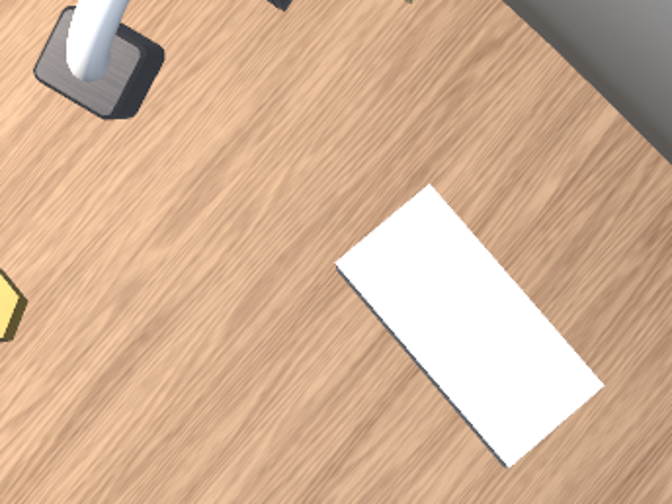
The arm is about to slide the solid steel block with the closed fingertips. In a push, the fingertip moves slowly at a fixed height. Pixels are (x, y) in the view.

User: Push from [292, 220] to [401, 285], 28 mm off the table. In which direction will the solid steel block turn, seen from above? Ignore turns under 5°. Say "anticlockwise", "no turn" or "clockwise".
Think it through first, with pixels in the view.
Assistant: In the view, it goes mostly right.
The center of mass is at [467, 327].
The push's line passes through the center of mass.
Pushing right, through the center of mass, slides it with almost no turn.
Answer: no turn
